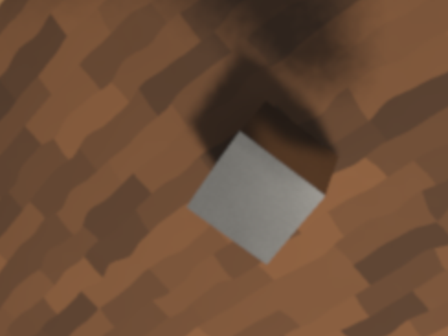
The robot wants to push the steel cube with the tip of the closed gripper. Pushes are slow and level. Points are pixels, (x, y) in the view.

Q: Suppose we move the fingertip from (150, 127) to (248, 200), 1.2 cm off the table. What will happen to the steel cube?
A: It slides, and turns counterclockwise by about 35° (seen from above).
